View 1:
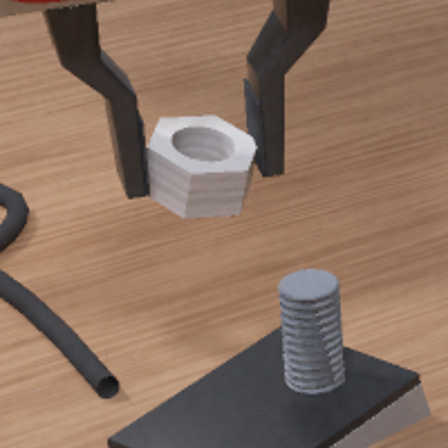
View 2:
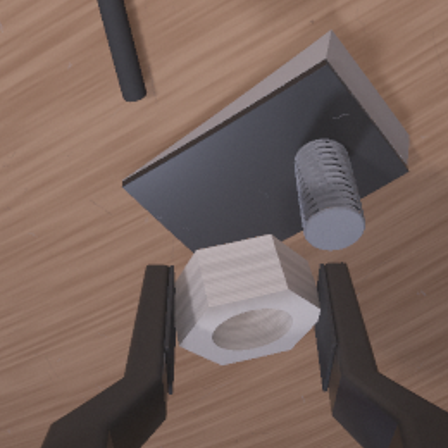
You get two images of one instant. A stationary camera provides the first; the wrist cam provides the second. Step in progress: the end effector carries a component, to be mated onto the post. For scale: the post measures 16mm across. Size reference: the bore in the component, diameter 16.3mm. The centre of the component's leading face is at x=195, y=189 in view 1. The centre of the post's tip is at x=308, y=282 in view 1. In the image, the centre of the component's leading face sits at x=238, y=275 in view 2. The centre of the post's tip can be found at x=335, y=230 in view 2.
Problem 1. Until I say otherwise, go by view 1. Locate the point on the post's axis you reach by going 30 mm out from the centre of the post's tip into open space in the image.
x=302, y=178

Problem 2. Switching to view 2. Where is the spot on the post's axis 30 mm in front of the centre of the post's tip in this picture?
x=353, y=323

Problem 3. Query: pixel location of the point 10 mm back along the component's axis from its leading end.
x=248, y=315

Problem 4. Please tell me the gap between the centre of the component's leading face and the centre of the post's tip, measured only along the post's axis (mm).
25.5 mm

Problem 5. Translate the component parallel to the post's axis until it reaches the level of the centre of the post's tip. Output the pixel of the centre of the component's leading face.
x=235, y=196

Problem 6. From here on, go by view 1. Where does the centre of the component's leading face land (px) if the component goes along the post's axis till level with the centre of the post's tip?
x=203, y=277

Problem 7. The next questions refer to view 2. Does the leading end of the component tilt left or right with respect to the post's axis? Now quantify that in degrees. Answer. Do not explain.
Left, 9.5°

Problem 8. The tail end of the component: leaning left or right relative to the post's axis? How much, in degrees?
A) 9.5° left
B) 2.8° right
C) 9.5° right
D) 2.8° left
C

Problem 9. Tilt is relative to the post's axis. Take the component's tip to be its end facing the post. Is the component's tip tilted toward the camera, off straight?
Yes.

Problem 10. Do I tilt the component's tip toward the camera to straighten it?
No.

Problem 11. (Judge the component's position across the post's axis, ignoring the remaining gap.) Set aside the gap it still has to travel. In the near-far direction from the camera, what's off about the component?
It's too near the camera.

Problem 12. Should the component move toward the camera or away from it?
away

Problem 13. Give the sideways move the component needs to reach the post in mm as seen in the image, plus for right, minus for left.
+23.0 mm
